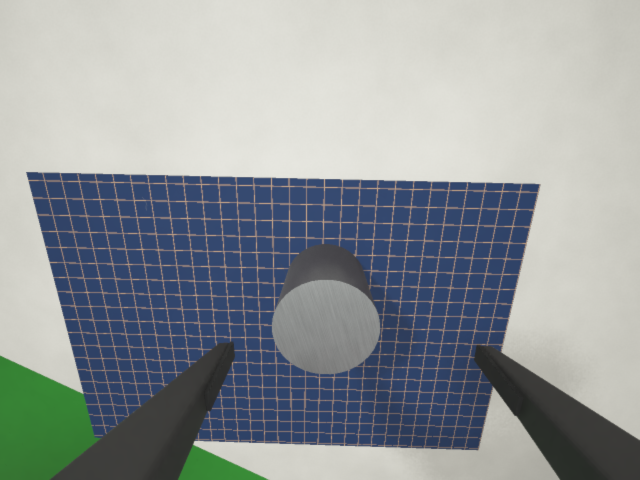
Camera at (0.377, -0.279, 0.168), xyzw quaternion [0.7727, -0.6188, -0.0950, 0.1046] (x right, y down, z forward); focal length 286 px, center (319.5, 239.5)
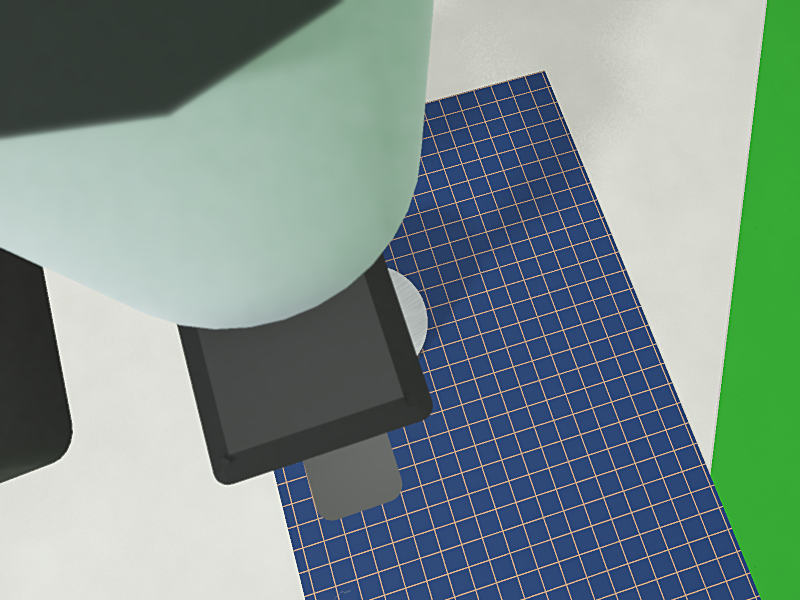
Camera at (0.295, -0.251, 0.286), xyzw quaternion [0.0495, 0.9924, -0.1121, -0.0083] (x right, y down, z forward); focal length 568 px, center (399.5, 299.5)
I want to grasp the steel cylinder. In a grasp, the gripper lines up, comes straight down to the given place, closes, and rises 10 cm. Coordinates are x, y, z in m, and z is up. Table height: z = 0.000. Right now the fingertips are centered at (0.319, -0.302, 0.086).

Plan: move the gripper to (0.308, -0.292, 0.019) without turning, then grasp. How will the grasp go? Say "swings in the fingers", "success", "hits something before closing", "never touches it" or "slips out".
success

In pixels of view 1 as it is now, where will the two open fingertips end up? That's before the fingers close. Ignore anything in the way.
(249, 285) and (390, 286)
